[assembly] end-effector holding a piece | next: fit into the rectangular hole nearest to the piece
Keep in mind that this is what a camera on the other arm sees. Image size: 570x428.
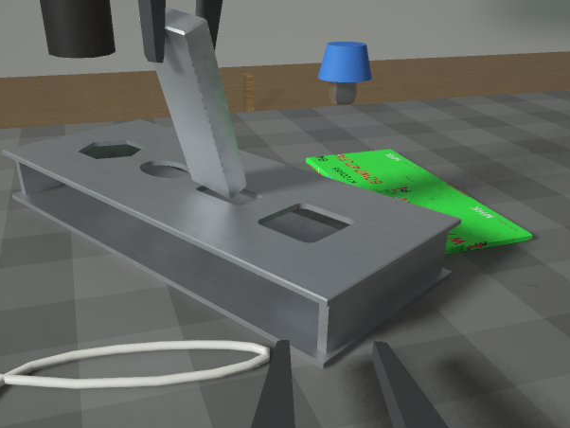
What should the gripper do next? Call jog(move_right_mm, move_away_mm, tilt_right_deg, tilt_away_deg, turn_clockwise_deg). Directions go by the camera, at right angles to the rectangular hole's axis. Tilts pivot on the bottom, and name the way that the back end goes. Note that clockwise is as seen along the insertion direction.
jog(2.8, -2.5, 11, 19, 0)
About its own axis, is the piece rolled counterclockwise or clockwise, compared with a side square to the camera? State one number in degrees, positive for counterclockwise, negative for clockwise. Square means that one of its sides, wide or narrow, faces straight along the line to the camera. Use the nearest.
35
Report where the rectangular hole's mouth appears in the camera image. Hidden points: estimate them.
(228, 192)
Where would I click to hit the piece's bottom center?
(219, 183)
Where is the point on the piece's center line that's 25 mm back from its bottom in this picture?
(201, 120)
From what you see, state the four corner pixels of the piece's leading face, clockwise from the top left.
(194, 180), (209, 168), (246, 186), (230, 199)
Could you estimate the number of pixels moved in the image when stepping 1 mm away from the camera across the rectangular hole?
1.1
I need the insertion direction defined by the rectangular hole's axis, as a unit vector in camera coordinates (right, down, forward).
[-0.01, 0.86, 0.50]
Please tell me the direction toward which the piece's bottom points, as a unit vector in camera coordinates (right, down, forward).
[0.14, 0.64, 0.76]
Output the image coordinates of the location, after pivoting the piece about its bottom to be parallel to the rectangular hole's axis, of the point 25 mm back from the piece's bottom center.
(216, 108)
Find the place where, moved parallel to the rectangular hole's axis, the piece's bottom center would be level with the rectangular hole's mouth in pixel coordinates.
(220, 190)
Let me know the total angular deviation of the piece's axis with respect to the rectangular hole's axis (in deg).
22
